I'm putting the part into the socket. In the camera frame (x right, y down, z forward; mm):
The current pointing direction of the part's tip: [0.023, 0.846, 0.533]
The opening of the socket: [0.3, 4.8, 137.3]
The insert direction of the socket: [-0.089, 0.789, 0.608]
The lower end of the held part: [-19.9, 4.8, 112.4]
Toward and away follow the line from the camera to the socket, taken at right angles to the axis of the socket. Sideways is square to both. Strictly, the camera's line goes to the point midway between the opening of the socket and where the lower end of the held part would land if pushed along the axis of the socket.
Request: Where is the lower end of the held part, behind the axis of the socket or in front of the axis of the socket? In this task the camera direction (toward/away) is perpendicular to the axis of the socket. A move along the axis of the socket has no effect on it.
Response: In front
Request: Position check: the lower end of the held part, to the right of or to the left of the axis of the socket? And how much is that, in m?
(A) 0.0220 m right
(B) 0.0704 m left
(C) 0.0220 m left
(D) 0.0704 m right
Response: C
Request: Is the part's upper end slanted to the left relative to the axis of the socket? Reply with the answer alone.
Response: Yes
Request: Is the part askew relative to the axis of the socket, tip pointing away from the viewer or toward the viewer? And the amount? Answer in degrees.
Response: 6° toward
